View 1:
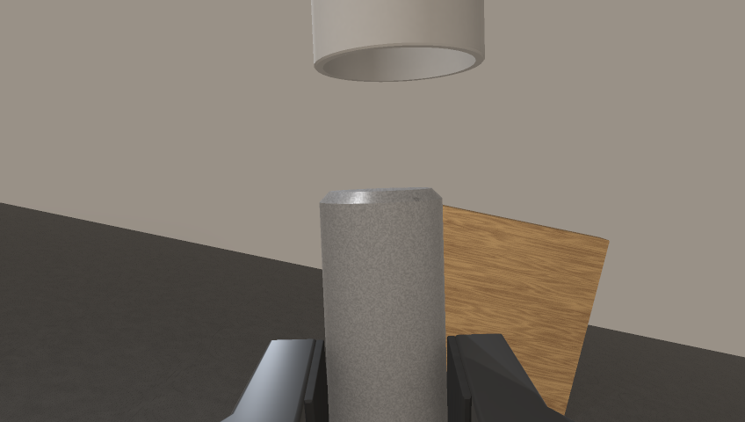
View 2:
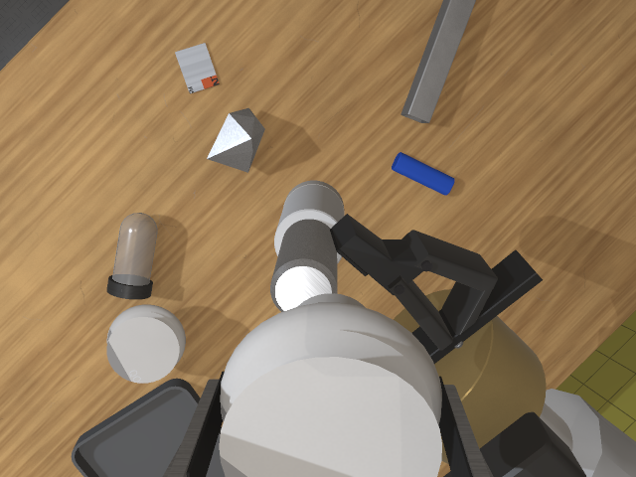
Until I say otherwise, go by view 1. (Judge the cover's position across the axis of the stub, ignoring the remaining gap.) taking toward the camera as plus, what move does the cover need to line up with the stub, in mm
-10 mm

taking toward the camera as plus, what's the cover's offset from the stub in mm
+10 mm

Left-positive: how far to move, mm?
4 mm

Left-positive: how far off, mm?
-4 mm

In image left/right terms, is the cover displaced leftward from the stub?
No
